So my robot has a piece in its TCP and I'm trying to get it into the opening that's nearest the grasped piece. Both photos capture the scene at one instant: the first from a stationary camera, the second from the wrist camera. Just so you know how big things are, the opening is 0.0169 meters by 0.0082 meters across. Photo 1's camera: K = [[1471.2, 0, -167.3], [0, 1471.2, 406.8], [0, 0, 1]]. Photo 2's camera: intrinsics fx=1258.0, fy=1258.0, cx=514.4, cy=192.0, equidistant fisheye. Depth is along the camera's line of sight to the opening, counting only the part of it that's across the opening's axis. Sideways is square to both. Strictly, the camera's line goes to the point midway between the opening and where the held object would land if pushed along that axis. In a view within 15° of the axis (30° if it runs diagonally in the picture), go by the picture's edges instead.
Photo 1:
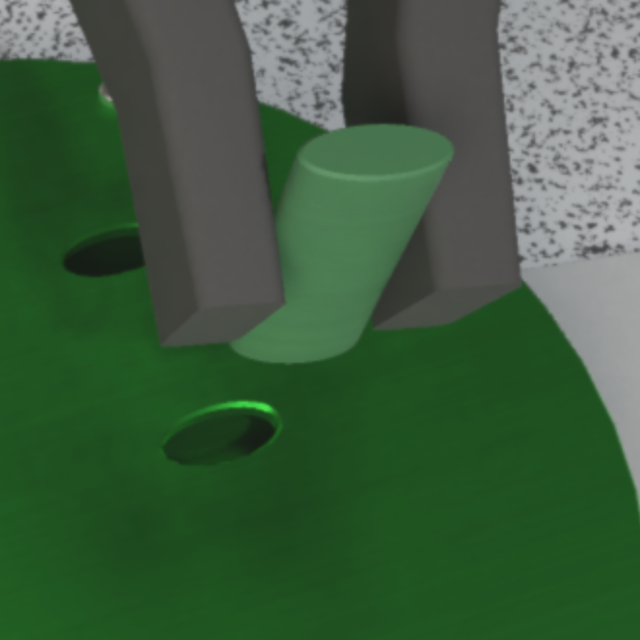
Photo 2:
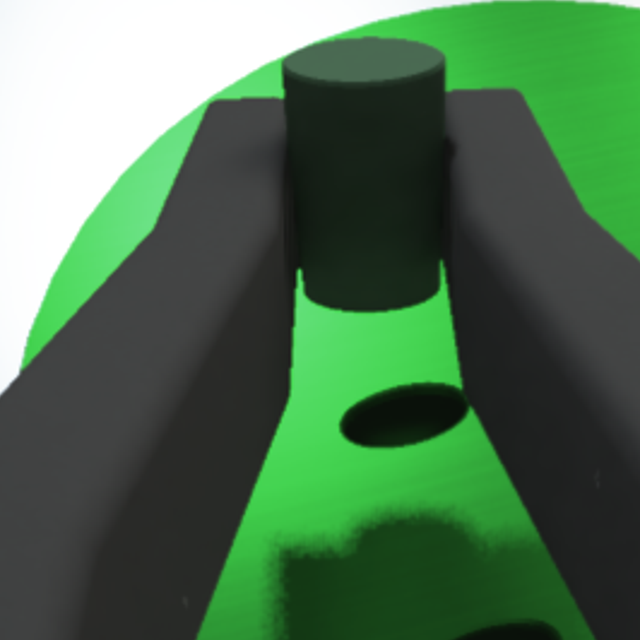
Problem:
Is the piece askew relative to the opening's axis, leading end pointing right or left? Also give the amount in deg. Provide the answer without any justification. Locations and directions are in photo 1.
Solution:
Left, 3°
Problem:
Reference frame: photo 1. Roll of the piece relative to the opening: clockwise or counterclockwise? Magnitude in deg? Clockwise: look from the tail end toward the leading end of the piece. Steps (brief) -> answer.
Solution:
Across its leading end, its midline runs from [229, 343] to [356, 334]
Matched to the opening, that would run from [234, 356] to [350, 321]
So it's rolled about 13° clockwise
So: Clockwise, 13°
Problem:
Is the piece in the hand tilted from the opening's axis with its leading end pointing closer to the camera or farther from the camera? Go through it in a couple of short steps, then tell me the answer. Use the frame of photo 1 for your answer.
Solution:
Leading end at [292, 338]
30 mm back along its center line: [362, 182]
If it were straight, that would be at [352, 168]
The difference has a component of 9.8 px closer to the camera
At about 6.88 px/mm, that's 9.8 / 6.88 = 1.4 mm
Its tail end leans asin(1.4 / 30) = 3° that way, so its leading end points farther from the camera
So: Farther
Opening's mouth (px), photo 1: [220, 433]
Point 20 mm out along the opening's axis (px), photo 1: [247, 347]
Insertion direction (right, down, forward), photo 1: [0.05, 0.56, 0.83]
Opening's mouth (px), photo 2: [405, 414]
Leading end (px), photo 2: [371, 290]
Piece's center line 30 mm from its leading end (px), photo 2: [364, 98]
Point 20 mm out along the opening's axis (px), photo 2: [407, 330]
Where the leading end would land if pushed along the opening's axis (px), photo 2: [373, 398]
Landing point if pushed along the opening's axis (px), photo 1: [254, 447]
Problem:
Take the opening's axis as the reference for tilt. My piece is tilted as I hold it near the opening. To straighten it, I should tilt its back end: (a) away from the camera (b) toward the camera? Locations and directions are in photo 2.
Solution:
b
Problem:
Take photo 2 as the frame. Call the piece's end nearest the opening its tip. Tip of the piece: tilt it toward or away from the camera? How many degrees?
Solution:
Away, 4°
